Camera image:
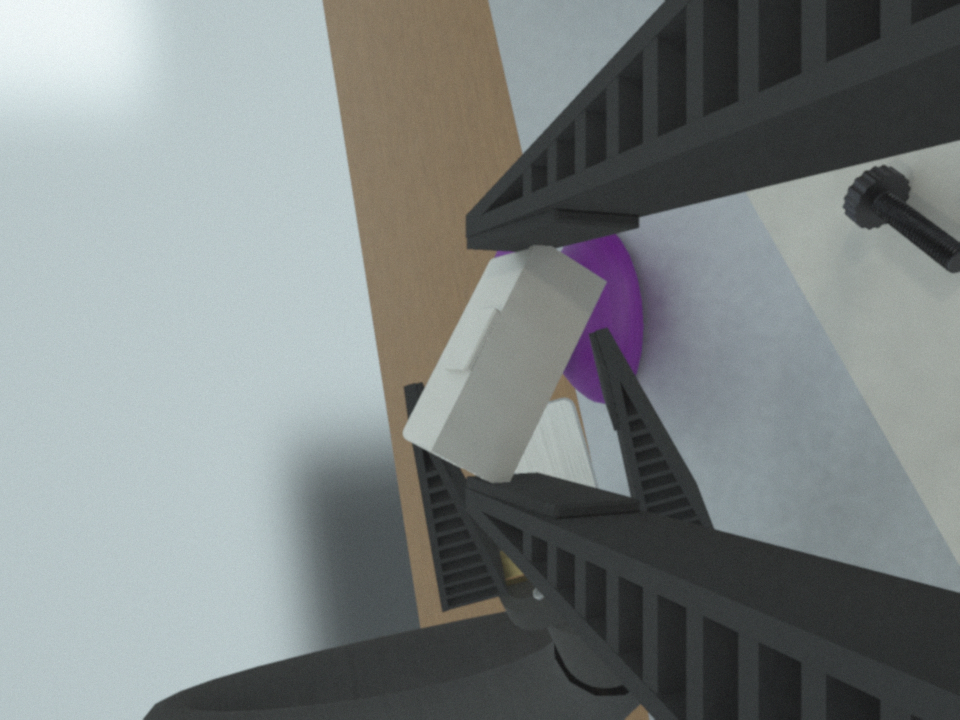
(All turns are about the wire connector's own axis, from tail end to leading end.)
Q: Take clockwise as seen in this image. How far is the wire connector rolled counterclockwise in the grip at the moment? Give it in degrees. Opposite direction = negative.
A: -28
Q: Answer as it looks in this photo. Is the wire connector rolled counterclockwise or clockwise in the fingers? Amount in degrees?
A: 28° clockwise
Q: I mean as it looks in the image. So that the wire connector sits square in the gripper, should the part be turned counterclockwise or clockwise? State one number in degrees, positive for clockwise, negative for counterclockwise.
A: -28
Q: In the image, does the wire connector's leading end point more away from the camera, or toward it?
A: Away
